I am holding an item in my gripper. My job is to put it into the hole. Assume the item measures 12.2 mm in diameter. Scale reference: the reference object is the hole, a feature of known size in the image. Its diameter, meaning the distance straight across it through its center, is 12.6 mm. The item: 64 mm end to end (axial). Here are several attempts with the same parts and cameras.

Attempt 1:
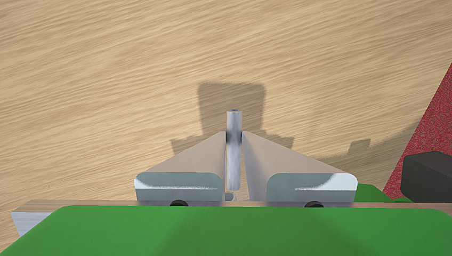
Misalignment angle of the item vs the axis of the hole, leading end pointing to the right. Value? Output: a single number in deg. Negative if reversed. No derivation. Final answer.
-15

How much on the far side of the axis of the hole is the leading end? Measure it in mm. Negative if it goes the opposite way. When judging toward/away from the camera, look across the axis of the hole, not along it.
9

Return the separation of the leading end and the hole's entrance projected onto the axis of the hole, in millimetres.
2 mm

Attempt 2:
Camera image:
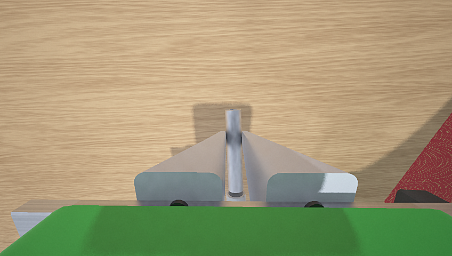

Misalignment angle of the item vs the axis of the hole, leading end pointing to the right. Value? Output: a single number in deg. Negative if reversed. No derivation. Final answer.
1

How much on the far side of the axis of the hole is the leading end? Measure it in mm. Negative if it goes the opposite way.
-4

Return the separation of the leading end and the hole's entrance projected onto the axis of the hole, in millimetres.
6 mm

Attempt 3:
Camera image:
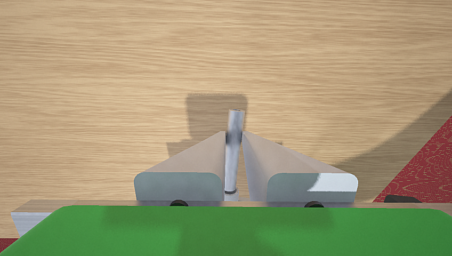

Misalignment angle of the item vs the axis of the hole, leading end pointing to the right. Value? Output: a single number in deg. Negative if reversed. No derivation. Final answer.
-3

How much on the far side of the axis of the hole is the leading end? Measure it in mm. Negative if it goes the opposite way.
-1

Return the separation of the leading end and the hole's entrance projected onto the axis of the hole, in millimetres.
3 mm

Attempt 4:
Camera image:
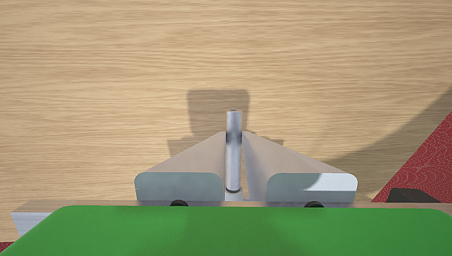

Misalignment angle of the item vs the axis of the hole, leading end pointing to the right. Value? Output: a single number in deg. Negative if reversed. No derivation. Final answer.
0

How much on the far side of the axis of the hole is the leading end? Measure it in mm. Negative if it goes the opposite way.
0

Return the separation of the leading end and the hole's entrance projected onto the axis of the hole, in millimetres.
2 mm

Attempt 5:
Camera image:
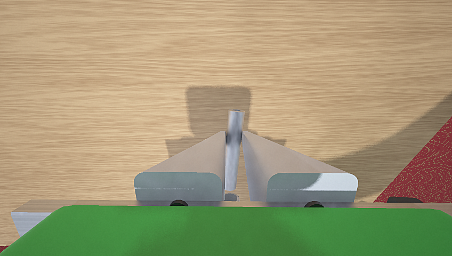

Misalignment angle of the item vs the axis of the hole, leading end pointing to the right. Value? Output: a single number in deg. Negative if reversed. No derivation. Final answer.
-5

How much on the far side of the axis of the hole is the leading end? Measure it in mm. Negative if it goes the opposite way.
2

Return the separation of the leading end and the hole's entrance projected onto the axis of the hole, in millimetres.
10 mm

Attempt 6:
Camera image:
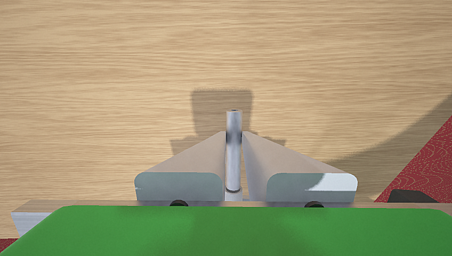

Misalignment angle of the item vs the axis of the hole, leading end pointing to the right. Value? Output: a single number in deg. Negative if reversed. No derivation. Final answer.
0

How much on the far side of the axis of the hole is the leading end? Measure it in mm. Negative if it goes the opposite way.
-2

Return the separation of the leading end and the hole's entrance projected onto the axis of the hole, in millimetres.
3 mm

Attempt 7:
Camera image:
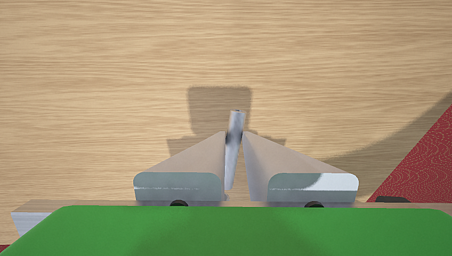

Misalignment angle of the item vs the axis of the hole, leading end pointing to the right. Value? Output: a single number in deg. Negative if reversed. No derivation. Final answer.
-9

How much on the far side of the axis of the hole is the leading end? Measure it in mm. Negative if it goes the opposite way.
0

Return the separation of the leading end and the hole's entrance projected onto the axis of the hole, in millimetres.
11 mm

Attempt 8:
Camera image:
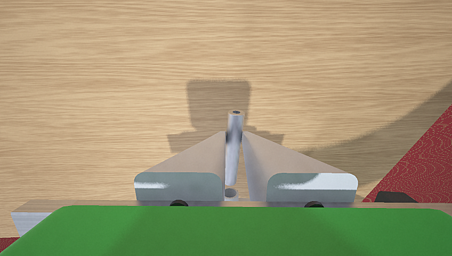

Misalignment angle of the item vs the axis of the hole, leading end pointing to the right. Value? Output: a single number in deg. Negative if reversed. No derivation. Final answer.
-4

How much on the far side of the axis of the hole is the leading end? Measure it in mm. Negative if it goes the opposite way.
0

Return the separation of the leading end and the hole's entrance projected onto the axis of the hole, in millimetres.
13 mm
